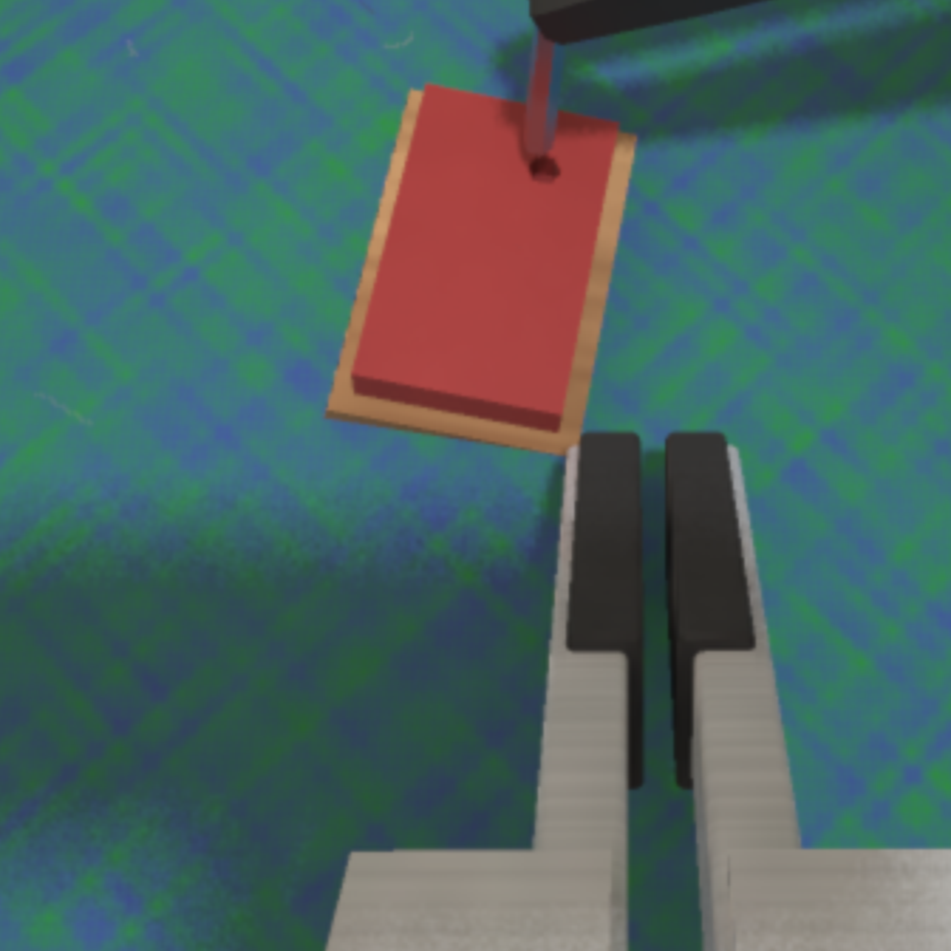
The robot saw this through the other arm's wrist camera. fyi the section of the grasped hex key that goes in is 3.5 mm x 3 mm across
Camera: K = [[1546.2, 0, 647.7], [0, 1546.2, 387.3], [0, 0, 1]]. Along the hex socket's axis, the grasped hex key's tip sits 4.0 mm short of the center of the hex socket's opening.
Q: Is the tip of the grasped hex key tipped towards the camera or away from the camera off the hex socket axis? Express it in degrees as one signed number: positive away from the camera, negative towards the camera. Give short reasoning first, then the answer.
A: Tip at [538, 145]
10 mm back along its center line: [544, 83]
If it were straight, that would be at [543, 96]
The difference has a component of 14.6 px away from the camera
At about 7.98 px/mm, that's 14.6 / 7.98 = 1.8 mm
Its back end leans asin(1.8 / 10) = 10° that way, so its tip points towards the camera
Answer: -10

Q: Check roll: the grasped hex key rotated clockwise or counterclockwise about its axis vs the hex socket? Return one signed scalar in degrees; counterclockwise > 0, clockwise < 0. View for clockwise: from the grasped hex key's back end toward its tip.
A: -7

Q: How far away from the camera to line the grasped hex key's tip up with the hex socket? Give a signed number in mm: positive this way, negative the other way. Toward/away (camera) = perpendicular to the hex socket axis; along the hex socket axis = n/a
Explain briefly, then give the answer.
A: Tip at [538, 145], hex socket at [544, 168]
Gap along the axis ≈ 4.0 mm
Pushed straight in, it lands at [536, 163]
Its miss has a component of 3.9 px away from the camera
Scale that way ≈ 7.58 px/mm
Offset = 3.9 / 7.58 = 0.5 mm
Answer: -0.5
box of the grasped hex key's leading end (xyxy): [523, 134, 552, 156]
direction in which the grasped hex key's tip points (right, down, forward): [-0.13, 0.54, 0.83]
